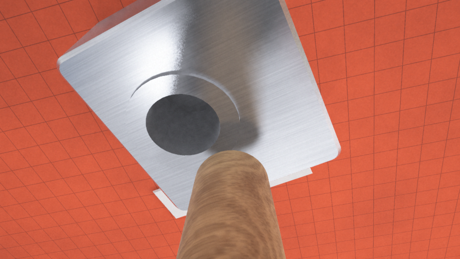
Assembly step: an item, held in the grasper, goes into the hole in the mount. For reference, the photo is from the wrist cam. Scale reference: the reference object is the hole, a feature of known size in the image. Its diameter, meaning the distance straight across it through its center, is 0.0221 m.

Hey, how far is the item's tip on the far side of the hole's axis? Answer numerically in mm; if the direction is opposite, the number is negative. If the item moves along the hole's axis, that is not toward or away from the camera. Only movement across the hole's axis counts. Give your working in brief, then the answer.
Leading end at (231,184), hole at (183,126)
Gap along the axis ≈ 10.4 mm
Pushed straight in, it lands at (231,161)
Its miss has a component of 30.2 px away from the camera
Scale that way ≈ 2.56 px/mm
Offset = 30.2 / 2.56 = 11.8 mm
Answer: 11.8
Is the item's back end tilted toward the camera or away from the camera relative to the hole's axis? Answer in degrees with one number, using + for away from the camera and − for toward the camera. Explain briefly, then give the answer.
If it were straight, the item would be seen about 45° from end-on
It's seen about 29° from end-on
Its back end leans 45 - 29 = 16° toward the camera, so its leading end points away from the camera
Answer: -16
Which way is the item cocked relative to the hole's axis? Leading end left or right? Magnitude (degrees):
Right, 2°
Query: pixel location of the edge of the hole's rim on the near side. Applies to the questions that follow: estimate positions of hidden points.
(184,94)
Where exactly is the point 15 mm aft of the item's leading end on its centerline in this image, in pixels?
(231,213)
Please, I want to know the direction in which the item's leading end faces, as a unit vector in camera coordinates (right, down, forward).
[0.01, -0.33, 0.94]
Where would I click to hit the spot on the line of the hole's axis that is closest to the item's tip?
(178,148)
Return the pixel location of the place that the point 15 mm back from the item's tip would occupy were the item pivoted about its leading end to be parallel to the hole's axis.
(232,226)
